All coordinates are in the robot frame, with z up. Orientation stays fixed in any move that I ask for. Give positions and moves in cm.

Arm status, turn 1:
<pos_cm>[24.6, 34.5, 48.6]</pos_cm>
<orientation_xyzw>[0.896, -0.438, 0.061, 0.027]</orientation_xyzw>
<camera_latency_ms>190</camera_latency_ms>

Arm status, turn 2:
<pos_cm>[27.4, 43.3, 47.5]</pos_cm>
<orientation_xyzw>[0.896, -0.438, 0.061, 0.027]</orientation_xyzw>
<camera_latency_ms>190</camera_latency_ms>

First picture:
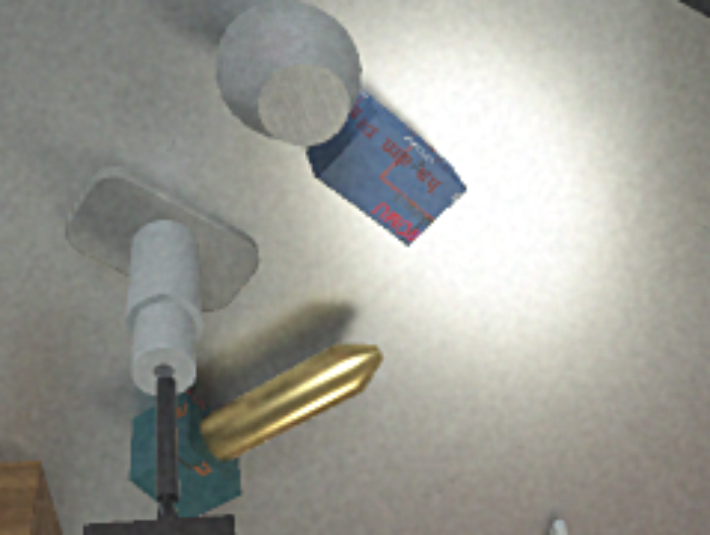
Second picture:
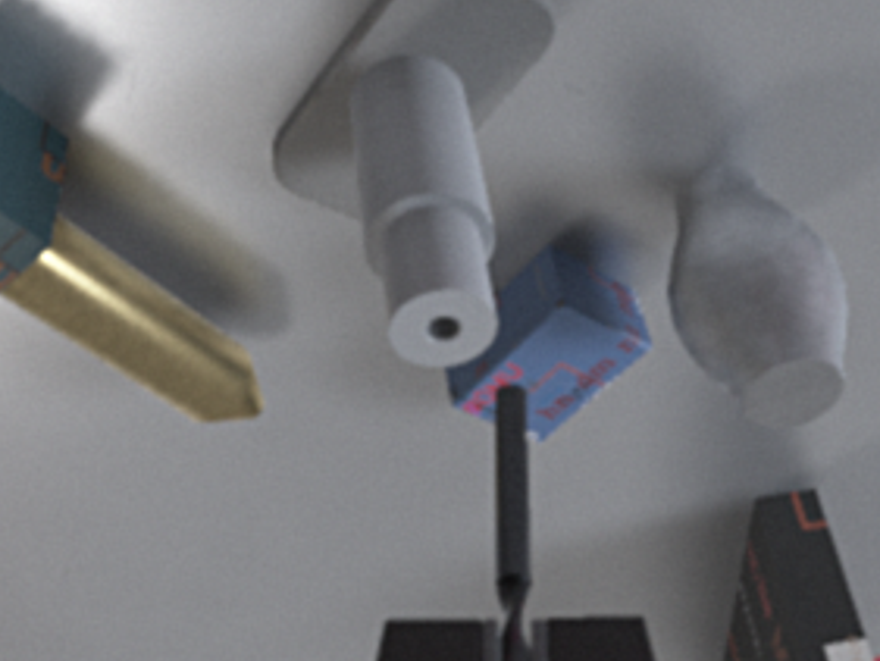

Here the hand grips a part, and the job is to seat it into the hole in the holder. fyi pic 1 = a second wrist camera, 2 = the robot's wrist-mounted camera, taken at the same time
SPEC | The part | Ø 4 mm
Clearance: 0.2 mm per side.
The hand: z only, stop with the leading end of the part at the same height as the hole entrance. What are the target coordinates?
[27.4, 43.3, 46.4]
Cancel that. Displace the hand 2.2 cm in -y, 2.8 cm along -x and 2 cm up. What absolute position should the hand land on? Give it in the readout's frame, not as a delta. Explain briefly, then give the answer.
Now at [27.4, 43.3, 47.5]
Move by [-2.8, -2.2, 2.0]
x: 27.4 - 2.8 = 24.6
y: 43.3 - 2.2 = 41.1
z: 47.5 + 2.0 = 49.5
So: [24.6, 41.1, 49.5]
